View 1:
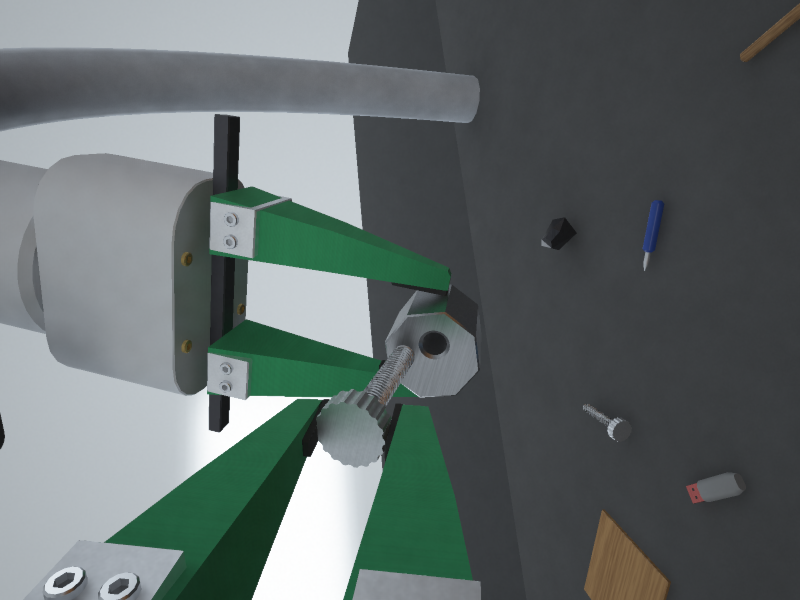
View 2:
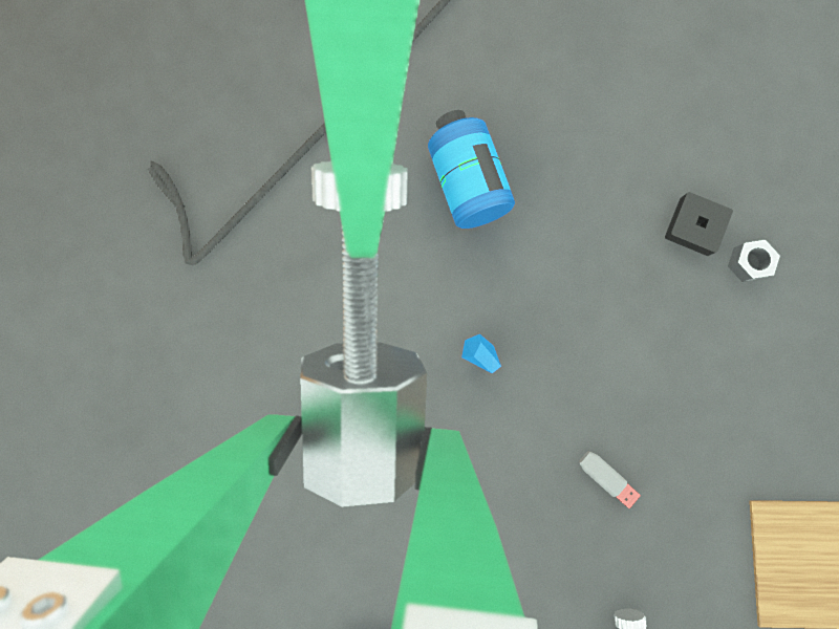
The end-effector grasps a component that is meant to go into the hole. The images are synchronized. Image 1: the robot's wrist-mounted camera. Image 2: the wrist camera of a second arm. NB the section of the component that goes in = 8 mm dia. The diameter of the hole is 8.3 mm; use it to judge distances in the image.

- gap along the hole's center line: 0.6 mm
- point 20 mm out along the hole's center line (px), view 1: (427, 372)
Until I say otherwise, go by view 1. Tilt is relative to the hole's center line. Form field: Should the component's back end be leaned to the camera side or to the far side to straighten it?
The back end should be leaned 2° to the camera side.
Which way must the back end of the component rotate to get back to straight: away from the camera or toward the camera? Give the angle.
Toward the camera, 2°
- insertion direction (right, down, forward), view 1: [0.17, -0.32, 0.93]
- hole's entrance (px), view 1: (434, 345)
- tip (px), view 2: (360, 376)
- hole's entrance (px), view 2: (345, 361)
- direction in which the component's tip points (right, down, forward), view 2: [-0.05, 0.91, 0.42]
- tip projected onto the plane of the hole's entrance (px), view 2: (360, 378)
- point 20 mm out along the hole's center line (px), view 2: (345, 286)
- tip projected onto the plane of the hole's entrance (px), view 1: (404, 354)
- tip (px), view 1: (404, 355)
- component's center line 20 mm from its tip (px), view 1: (385, 382)
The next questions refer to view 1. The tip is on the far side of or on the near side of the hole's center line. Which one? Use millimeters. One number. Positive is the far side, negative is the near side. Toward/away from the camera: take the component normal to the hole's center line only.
6.8
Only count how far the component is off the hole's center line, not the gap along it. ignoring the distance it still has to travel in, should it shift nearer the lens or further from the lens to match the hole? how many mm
nearer the lens, 6.8 mm
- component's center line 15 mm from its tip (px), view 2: (360, 319)
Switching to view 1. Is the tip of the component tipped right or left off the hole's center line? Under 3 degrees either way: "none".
right
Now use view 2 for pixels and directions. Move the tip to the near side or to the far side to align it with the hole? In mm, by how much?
10.4 mm to the far side
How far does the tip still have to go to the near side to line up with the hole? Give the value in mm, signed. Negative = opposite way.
-10.4
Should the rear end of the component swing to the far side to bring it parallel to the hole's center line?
yes
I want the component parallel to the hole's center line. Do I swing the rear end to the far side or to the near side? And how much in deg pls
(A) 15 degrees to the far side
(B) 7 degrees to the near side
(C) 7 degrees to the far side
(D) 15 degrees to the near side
C
